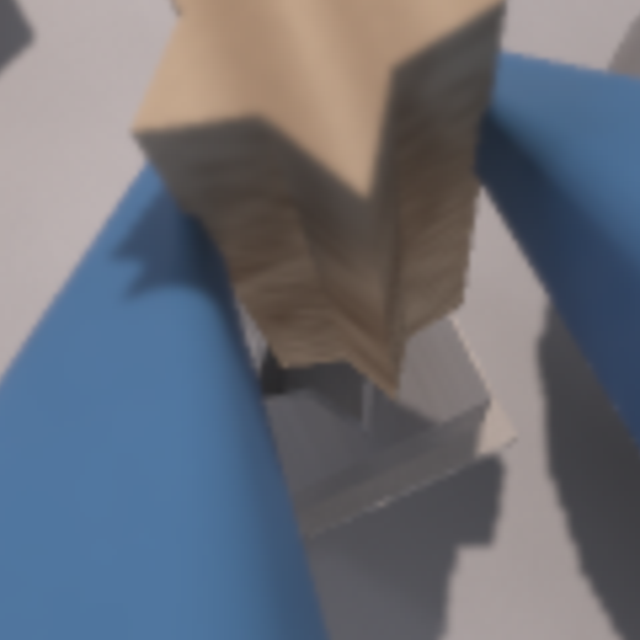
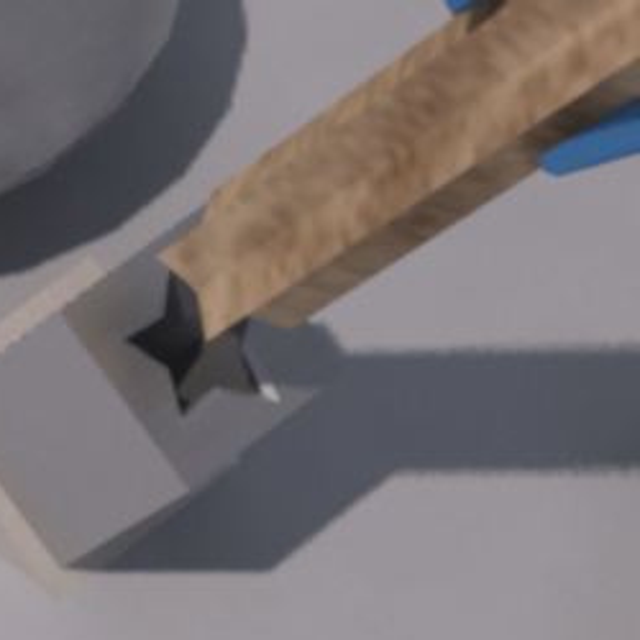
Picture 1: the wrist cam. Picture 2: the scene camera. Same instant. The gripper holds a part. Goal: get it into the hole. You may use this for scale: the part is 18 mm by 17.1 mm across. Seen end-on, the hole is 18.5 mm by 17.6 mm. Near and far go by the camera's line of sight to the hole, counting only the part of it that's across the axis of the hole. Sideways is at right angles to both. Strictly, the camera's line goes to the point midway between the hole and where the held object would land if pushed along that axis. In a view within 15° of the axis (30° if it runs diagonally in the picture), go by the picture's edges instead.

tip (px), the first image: [361, 308]
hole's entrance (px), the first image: [318, 335]
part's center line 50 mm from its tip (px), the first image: [340, 210]
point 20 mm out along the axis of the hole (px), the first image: [306, 308]
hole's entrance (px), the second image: [203, 341]
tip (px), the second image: [231, 271]
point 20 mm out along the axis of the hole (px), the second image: [286, 286]
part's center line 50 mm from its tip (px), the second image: [457, 117]
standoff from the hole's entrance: 11.6 mm
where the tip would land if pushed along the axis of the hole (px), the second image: [184, 303]
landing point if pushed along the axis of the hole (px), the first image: [365, 323]
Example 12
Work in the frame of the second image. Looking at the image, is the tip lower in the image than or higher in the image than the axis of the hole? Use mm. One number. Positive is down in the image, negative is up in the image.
-4.8
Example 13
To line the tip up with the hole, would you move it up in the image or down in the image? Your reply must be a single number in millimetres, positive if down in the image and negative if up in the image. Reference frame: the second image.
4.8
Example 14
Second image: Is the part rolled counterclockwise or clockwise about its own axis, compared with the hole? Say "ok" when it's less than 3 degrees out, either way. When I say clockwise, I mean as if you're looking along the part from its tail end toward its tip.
clockwise
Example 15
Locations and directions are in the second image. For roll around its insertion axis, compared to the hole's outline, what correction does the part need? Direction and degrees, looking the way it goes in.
Counterclockwise 7°
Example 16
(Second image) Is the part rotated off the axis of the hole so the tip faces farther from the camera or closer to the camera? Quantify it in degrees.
0 degrees
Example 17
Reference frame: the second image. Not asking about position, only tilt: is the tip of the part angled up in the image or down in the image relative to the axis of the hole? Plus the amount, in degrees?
0 degrees
